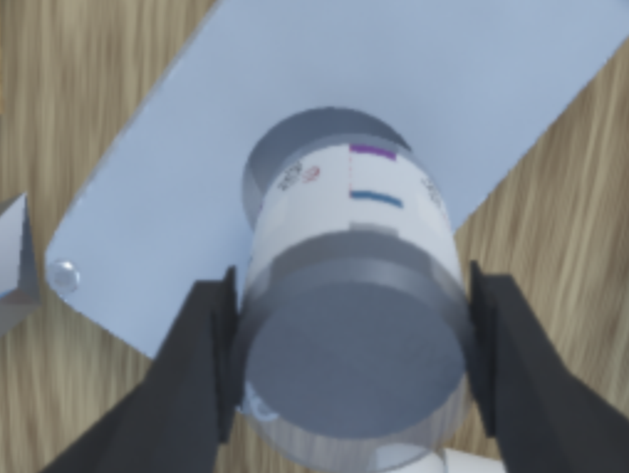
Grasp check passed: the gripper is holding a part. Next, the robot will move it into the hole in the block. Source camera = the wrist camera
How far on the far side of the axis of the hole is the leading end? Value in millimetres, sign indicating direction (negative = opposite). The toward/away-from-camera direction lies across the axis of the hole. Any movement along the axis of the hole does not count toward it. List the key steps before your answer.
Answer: Leading end at [352, 218], hole at [332, 193]
Gap along the axis ≈ 11.3 mm
Pushed straight in, it lands at [351, 190]
Its miss has a component of 2.9 px to the near side
Scale that way ≈ 5.38 px/mm
Offset = 2.9 / 5.38 = 0.5 mm
Answer: -0.5
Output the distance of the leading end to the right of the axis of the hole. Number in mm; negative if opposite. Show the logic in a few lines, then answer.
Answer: Leading end at [352, 218], hole at [332, 193]
Gap along the axis ≈ 11.3 mm
Pushed straight in, it lands at [351, 190]
Its miss has a component of 19.9 px right
Scale that way ≈ 5.88 px/mm
Offset = 19.9 / 5.88 = 3.4 mm
Answer: 3.4
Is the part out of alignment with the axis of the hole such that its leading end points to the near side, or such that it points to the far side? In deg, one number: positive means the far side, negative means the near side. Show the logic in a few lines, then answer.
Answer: Leading end at [352, 218]
50 mm back along its center line: [355, 371]
If it were straight, that would be at [357, 395]
The difference has a component of 23.4 px to the near side
At about 6.92 px/mm, that's 23.4 / 6.92 = 3.4 mm
Its tail end leans asin(3.4 / 50) = 4° that way, so its leading end points to the far side
Answer: 4
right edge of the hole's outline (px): [423, 193]
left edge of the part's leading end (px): [272, 218]
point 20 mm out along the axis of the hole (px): [331, 245]
